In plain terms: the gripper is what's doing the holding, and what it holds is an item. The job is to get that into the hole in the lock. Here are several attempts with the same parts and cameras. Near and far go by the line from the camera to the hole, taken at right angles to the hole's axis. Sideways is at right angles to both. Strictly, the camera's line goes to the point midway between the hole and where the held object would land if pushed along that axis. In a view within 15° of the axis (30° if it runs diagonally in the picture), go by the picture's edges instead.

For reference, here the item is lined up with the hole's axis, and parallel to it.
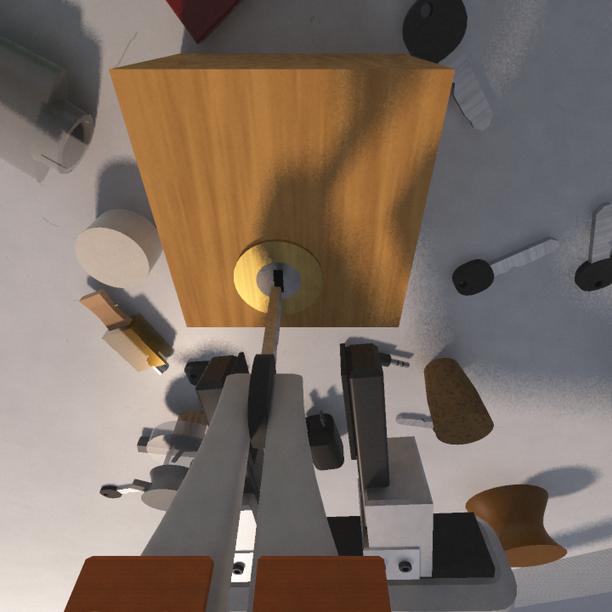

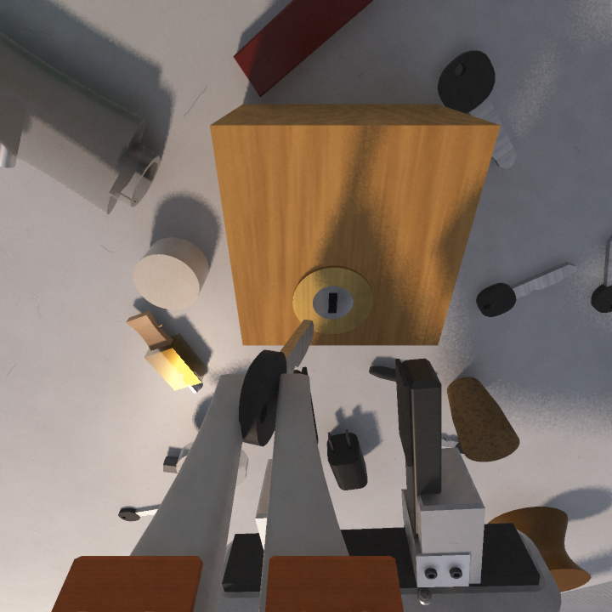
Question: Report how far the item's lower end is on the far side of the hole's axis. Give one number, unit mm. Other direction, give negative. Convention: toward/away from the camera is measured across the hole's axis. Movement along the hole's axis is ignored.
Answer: 0
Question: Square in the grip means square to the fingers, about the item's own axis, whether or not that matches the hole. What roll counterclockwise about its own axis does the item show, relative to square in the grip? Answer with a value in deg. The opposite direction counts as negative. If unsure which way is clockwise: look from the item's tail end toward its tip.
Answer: -2
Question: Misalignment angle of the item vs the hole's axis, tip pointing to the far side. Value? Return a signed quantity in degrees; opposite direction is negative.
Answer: 17
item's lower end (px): [310, 328]

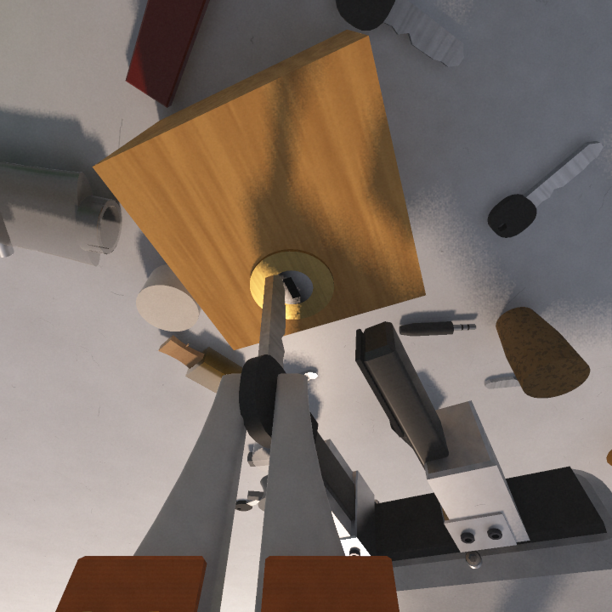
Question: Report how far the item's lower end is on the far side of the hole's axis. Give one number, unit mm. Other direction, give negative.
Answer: -10
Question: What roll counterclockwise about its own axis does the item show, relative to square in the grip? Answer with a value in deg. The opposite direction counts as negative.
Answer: 23
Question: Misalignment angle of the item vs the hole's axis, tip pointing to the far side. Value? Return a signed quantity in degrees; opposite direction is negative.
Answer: -7
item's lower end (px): [276, 279]

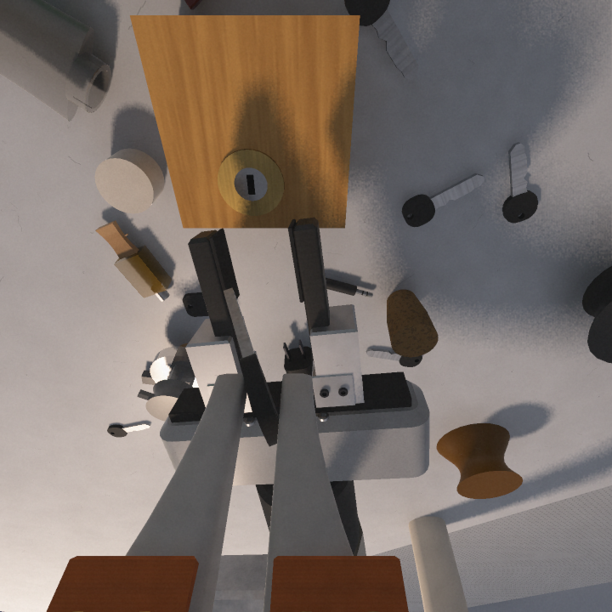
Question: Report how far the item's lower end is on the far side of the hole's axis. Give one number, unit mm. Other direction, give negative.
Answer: 8
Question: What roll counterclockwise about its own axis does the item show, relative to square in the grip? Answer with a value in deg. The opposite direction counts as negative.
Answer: 8
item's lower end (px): [230, 294]

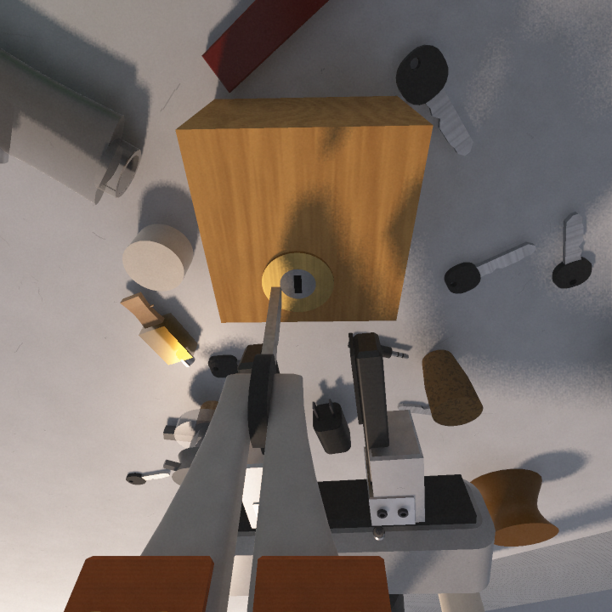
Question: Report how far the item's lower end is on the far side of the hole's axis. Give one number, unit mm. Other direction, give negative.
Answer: -16
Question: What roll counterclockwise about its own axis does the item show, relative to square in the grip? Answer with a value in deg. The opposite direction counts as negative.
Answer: 0
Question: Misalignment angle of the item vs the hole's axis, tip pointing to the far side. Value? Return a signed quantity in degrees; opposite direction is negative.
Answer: 0
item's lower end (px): [277, 292]

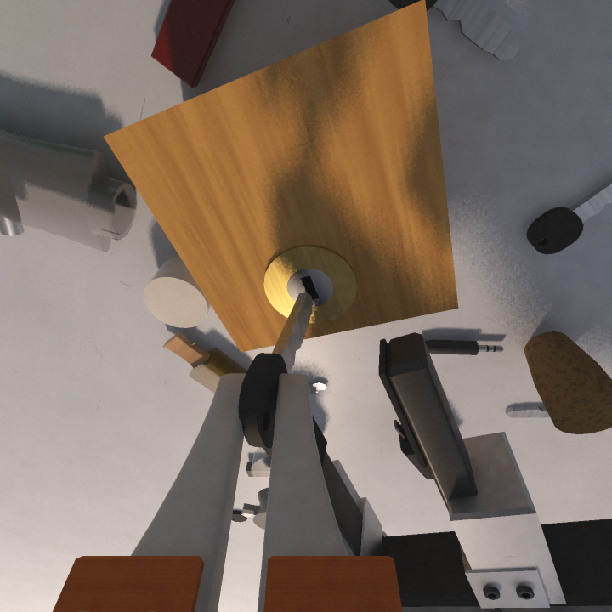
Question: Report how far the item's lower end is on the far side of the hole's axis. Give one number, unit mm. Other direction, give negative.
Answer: 3
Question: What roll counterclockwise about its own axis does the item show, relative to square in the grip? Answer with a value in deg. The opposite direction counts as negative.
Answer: 9
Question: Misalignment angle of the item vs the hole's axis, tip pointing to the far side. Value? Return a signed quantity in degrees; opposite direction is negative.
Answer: 1
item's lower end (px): [308, 299]

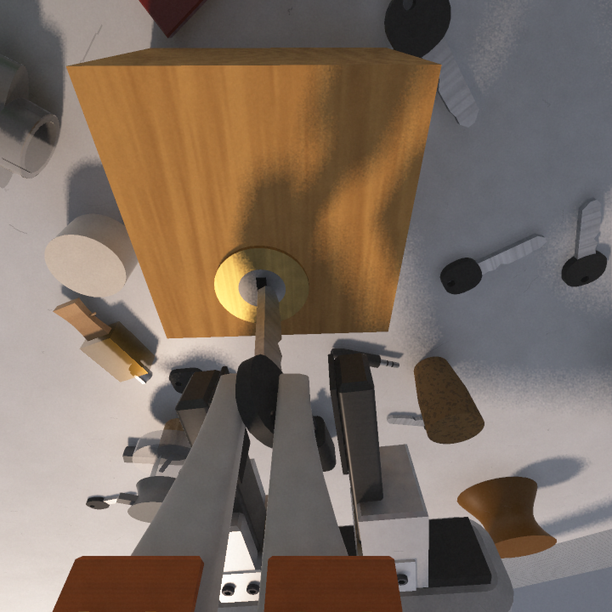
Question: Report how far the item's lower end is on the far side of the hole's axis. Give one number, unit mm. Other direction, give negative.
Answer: 0
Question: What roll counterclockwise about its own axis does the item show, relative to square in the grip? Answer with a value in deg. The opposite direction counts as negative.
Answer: 29
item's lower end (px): [269, 291]
